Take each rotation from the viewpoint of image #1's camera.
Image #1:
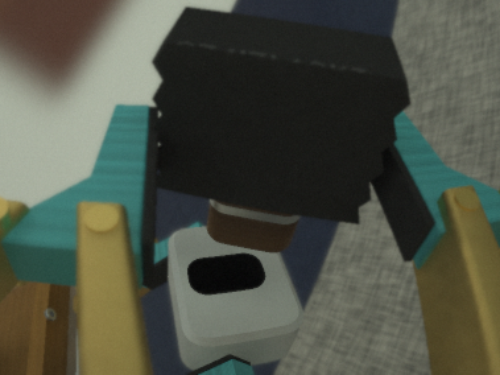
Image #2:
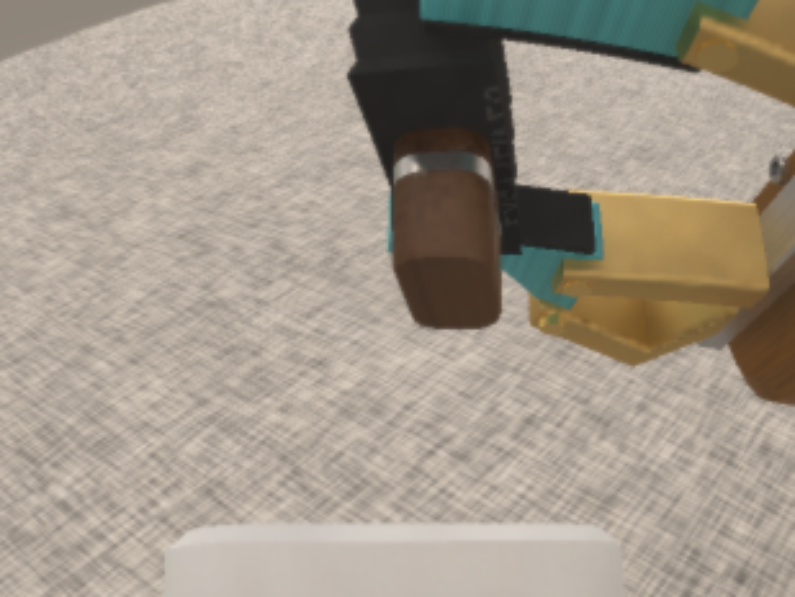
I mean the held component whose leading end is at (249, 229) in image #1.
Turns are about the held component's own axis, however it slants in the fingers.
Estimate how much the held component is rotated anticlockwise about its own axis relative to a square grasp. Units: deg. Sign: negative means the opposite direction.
-16
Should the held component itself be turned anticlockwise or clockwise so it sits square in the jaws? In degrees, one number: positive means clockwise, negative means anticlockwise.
-16
